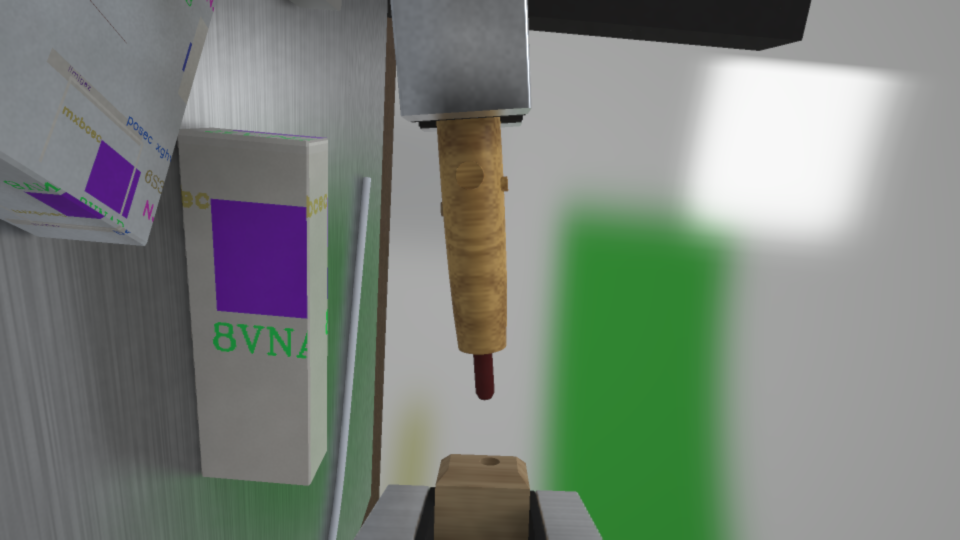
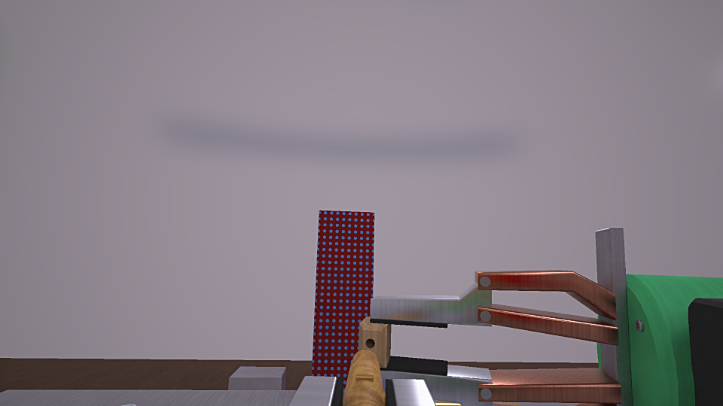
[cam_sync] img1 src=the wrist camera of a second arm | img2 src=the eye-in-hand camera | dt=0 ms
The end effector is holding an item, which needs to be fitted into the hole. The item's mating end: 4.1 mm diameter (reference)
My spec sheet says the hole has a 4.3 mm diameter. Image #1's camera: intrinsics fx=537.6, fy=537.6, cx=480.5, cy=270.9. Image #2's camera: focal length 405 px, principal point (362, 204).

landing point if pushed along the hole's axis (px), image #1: (483, 460)
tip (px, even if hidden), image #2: (365, 353)
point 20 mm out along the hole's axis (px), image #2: (363, 353)
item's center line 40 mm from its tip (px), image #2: (364, 392)
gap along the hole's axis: 14 mm
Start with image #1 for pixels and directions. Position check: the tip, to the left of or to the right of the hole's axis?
left
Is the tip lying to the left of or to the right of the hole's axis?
left
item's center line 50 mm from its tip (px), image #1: (470, 157)
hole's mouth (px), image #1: (489, 461)
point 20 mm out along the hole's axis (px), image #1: (492, 368)
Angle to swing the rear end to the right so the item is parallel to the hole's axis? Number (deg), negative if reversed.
5
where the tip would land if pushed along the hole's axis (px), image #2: (369, 346)
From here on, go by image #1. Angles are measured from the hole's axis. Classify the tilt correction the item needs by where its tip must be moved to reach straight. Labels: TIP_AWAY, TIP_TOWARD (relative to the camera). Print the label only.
TIP_TOWARD
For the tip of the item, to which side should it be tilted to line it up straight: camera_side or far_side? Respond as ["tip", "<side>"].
["tip", "camera_side"]
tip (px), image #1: (485, 397)
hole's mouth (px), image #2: (370, 343)
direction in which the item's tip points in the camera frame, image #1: [0.06, 0.98, 0.18]
